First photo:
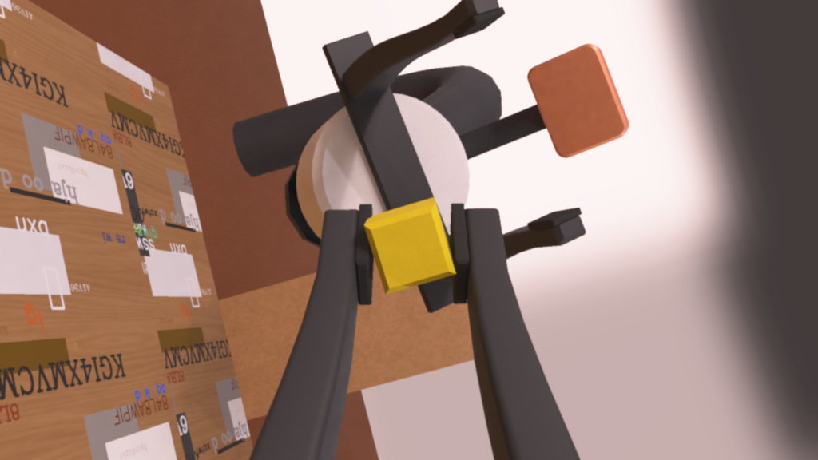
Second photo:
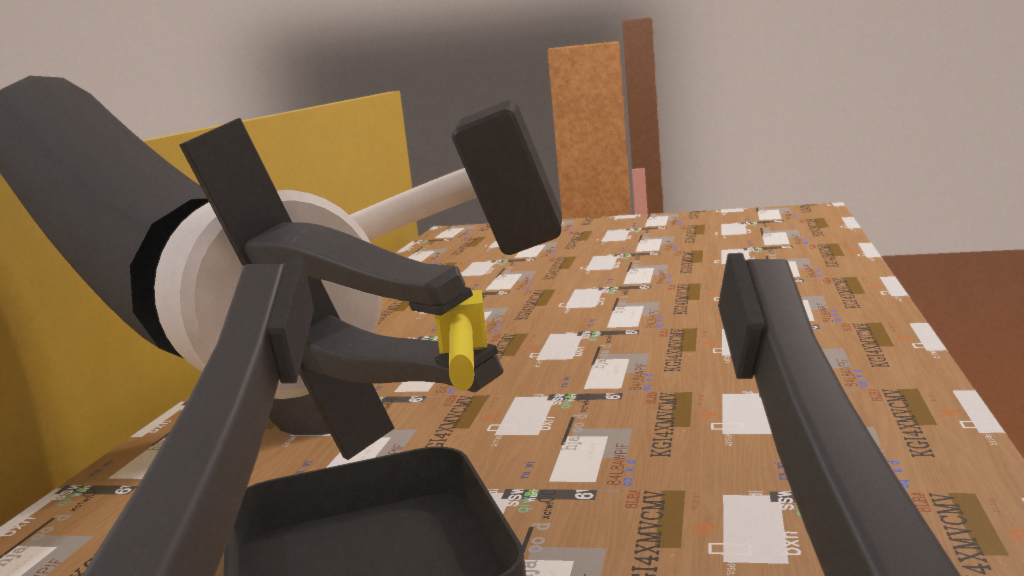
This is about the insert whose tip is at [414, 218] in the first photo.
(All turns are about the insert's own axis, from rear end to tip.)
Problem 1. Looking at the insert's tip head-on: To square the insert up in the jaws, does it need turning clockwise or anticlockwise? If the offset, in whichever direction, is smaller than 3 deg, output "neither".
Anticlockwise
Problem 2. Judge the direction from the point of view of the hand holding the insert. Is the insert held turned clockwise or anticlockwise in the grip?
Anticlockwise
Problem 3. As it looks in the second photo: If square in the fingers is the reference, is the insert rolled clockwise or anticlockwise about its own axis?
Clockwise
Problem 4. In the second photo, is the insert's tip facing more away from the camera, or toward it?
Toward
